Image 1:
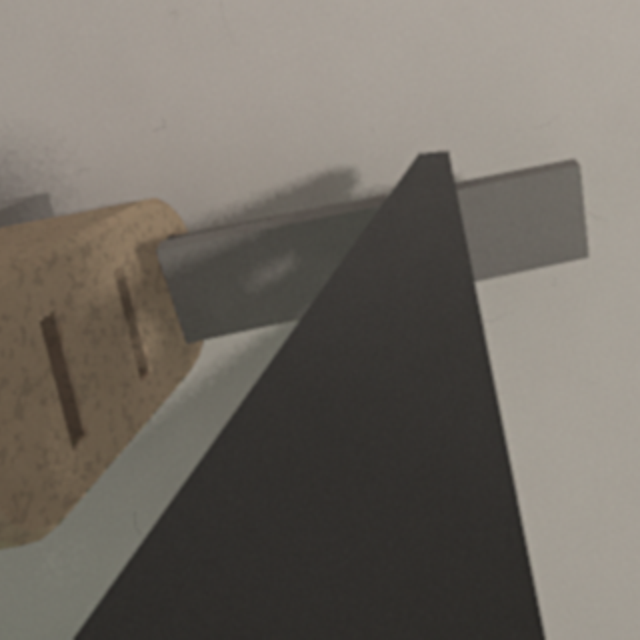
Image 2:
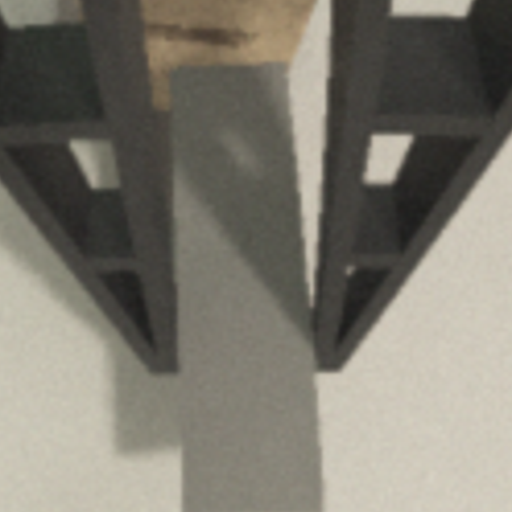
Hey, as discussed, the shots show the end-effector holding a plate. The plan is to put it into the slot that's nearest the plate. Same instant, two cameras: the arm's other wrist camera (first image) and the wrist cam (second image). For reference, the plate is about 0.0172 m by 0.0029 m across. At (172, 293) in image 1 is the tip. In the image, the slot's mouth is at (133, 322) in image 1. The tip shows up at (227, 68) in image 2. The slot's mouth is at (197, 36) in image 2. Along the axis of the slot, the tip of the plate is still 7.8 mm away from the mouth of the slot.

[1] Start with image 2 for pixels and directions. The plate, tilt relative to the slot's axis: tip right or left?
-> right
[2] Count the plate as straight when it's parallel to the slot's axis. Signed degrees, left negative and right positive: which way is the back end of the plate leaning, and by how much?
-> -4°
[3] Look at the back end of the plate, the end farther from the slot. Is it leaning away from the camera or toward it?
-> Away
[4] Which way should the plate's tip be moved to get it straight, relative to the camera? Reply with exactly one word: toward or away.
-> away
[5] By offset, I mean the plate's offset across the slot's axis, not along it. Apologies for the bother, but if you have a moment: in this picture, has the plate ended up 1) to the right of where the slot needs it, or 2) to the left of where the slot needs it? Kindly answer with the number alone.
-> 1
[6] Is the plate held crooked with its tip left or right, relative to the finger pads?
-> left
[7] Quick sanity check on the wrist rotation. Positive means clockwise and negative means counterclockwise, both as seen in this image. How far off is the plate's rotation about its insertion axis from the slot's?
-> -15°
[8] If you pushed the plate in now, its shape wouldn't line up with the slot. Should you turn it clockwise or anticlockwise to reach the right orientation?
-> Turn it clockwise.
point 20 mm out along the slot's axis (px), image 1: (254, 299)
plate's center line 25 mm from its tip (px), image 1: (331, 260)
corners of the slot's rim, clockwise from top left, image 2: (142, 23), (255, 34), (250, 49), (139, 39)
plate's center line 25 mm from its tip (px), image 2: (238, 212)
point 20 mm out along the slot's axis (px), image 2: (210, 130)
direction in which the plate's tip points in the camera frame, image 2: [-0.01, -0.96, 0.30]
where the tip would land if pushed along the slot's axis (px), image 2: (222, 34)
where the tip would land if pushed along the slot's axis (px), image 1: (124, 302)
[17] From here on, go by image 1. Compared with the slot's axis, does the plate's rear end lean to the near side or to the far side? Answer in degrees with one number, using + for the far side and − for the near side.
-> 8
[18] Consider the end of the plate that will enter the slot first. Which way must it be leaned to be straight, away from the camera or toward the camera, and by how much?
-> Away from the camera, 8°
